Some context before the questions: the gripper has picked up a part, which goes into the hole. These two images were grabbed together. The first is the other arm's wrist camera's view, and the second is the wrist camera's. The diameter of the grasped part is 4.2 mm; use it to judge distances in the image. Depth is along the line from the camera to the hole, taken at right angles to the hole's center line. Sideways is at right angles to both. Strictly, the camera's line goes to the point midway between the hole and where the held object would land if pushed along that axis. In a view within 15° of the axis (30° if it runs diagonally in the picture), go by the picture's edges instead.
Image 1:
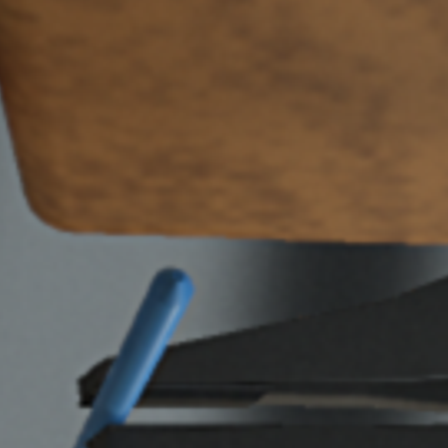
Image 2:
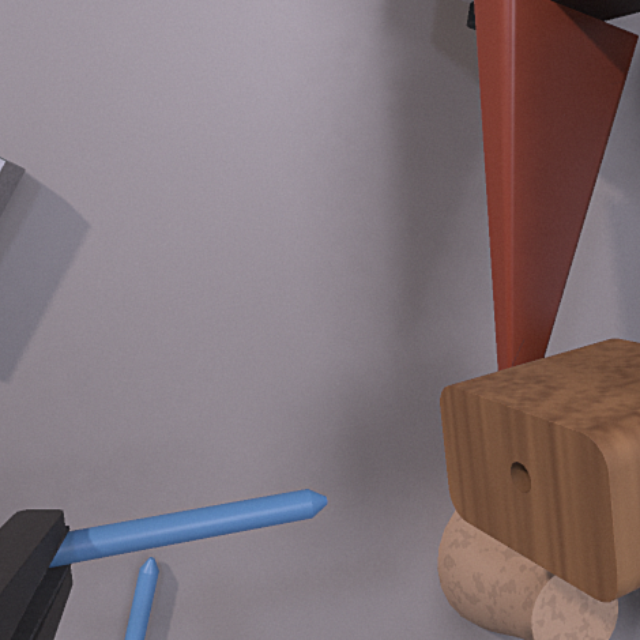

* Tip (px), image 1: (178, 276)
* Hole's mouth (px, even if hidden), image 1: (287, 111)
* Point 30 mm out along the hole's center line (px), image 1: (273, 262)
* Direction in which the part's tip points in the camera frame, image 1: [0.18, -0.60, -0.78]
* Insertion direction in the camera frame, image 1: [-0.05, -0.59, -0.81]
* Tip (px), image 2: (326, 500)
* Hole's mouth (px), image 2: (520, 477)
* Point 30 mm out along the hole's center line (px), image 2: (350, 541)
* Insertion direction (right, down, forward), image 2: [0.87, -0.15, 0.46]
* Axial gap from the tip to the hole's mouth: 28.8 mm
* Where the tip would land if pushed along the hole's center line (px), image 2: (482, 447)
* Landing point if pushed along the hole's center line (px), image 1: (172, 133)
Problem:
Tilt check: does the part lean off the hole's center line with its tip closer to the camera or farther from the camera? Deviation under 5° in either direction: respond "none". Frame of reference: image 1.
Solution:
none
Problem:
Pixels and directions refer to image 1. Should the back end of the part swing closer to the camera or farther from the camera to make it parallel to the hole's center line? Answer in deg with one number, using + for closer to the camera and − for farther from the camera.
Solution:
-3
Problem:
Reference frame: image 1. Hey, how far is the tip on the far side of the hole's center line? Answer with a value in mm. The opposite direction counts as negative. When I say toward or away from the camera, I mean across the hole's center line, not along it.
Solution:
-2.4
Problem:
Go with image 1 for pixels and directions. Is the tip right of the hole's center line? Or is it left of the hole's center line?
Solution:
Left
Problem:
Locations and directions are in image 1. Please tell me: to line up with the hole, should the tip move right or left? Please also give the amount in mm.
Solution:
9.1 mm right
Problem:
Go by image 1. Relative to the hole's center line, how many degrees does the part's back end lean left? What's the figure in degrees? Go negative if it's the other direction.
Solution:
13
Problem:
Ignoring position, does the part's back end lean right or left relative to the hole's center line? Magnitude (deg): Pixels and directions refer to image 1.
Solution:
13° left
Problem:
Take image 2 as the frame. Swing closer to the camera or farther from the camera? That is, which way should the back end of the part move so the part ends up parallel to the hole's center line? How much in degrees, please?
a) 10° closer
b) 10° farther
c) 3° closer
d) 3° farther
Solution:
a
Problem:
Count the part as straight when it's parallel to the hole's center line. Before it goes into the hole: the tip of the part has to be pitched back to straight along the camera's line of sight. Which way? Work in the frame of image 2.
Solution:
Away from the lens
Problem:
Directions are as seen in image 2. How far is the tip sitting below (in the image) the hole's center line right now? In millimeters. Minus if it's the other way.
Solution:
-6.2
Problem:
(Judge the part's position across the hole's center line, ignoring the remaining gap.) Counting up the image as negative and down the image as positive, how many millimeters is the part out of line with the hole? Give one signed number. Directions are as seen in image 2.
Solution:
-6.2 mm
